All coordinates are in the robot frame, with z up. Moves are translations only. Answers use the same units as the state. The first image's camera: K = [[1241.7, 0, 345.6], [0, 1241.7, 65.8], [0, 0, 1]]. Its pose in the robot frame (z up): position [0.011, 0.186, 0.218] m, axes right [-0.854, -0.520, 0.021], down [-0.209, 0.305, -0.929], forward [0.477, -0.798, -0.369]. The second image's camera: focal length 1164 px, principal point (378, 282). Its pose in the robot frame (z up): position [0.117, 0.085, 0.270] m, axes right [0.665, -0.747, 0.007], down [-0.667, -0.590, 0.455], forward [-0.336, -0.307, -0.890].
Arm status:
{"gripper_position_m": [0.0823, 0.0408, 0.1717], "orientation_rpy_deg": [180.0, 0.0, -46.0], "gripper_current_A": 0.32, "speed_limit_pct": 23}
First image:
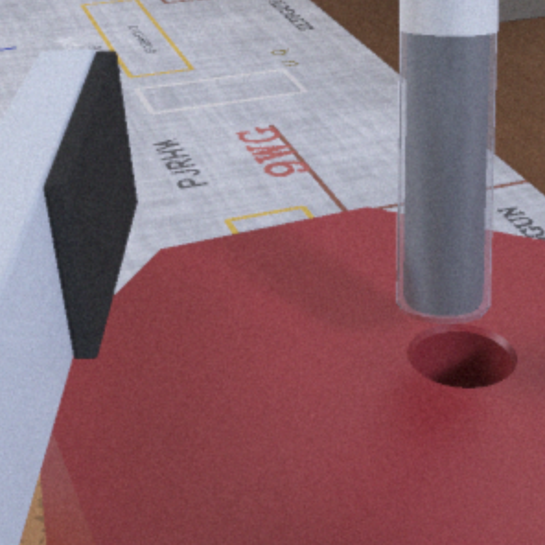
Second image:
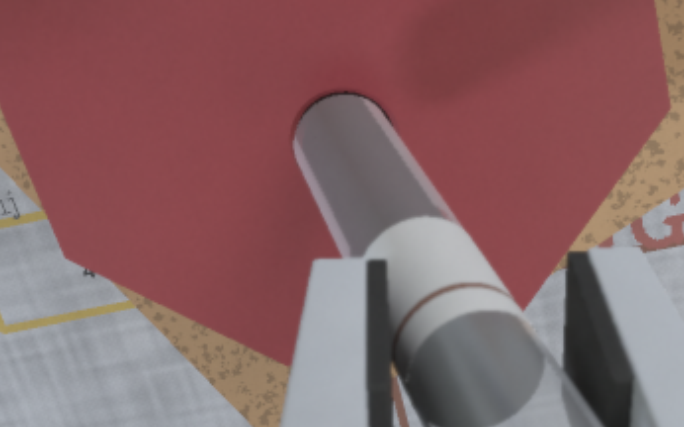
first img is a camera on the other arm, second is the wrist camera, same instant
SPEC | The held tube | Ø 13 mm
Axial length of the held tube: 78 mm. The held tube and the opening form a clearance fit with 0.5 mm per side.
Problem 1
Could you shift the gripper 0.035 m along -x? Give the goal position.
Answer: [0.0473, 0.0408, 0.1717]
